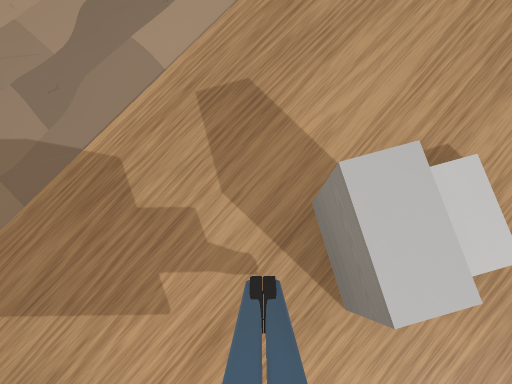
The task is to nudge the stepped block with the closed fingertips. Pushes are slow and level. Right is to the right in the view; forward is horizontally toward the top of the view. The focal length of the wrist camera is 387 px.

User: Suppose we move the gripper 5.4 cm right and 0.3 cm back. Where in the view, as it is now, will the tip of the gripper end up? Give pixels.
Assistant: (380, 288)

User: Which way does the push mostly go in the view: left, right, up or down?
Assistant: right

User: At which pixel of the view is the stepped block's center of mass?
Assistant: (392, 235)

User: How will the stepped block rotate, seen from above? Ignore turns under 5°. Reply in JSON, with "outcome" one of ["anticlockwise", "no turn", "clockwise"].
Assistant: {"outcome": "anticlockwise"}
